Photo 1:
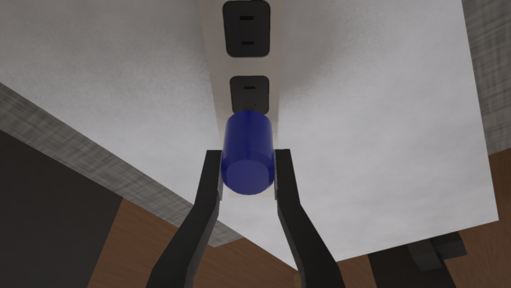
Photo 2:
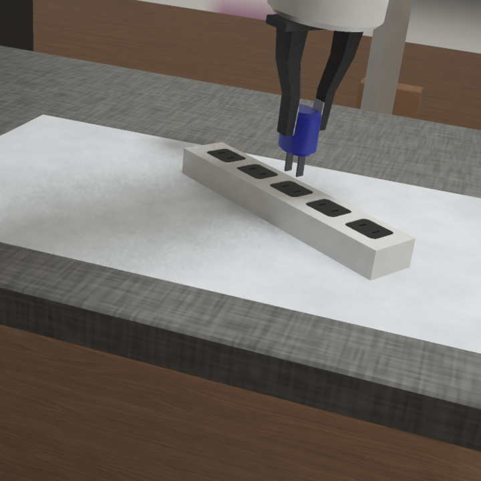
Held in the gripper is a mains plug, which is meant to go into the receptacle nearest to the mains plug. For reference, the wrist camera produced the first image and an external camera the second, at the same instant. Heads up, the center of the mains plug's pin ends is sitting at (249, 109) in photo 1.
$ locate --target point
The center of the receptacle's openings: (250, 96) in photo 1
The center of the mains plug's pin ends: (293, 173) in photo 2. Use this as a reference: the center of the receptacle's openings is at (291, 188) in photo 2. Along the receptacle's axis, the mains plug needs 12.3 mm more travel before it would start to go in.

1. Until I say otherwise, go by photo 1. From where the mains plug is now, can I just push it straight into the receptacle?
Yes. It's lined up and straight, so slide it straight in.
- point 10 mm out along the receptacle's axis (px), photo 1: (249, 106)
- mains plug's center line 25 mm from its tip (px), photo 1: (248, 139)
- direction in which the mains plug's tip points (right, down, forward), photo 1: [0.00, -0.71, 0.71]
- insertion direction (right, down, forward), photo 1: [0.00, -0.71, 0.71]
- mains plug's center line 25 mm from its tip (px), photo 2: (297, 141)
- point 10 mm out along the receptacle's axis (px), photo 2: (293, 176)
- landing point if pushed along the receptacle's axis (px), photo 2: (291, 188)
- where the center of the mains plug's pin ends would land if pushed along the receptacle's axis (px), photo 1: (250, 96)
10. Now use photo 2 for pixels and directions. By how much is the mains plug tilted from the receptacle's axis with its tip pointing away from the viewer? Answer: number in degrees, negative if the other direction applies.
0
